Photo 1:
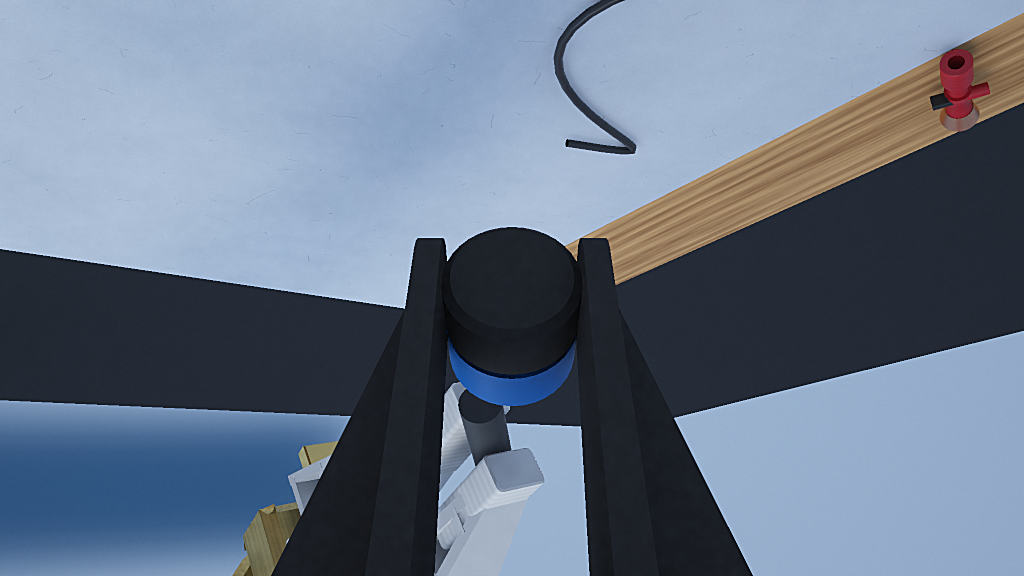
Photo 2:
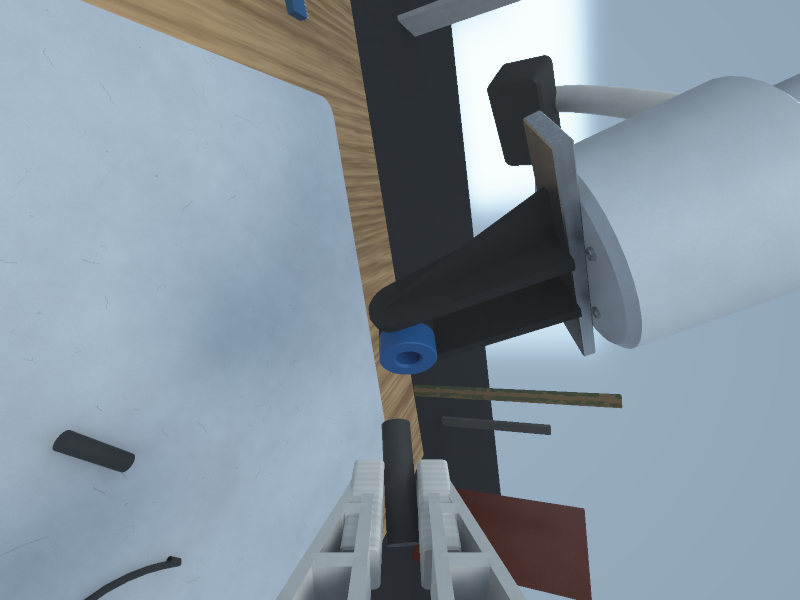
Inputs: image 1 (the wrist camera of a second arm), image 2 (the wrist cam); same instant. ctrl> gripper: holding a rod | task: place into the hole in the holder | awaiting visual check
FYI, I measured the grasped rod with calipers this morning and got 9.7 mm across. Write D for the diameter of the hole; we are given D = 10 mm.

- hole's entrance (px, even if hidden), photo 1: (511, 351)
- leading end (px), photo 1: (480, 403)
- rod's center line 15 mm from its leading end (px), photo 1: (487, 432)
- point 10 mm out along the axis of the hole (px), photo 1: (511, 376)
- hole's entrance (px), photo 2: (408, 359)
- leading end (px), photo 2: (395, 424)
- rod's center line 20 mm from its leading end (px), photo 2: (400, 487)
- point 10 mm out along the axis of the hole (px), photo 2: (410, 381)
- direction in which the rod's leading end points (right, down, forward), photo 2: [-0.07, -0.79, 0.61]
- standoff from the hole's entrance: 28.7 mm
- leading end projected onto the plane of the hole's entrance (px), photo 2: (392, 353)
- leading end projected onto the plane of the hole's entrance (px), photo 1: (475, 334)
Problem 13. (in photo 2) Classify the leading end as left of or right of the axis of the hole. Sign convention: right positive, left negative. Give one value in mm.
-6.1
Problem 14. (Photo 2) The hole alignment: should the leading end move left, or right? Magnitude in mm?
6.1 mm right
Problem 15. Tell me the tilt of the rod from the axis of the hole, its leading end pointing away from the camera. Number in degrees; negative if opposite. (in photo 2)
-4
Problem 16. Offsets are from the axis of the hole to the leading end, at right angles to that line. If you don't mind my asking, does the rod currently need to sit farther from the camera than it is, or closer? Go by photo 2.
farther
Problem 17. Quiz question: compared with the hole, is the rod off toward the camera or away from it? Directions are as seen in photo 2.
Toward it
